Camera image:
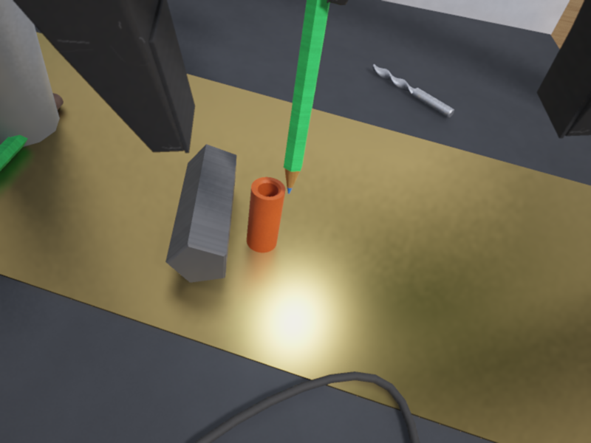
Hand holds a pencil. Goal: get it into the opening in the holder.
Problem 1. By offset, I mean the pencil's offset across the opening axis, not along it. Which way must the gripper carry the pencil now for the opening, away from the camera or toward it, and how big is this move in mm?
Away from the camera, 2.9 mm.

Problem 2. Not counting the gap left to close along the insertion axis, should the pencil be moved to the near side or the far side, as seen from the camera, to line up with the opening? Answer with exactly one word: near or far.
far

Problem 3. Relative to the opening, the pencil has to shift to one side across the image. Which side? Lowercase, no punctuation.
left

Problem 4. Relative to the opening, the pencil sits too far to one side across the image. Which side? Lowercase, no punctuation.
right

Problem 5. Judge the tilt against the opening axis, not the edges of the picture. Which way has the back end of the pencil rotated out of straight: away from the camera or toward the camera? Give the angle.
Away from the camera, 8.8°

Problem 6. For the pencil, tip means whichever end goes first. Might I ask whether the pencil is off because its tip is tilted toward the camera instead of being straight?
Yes
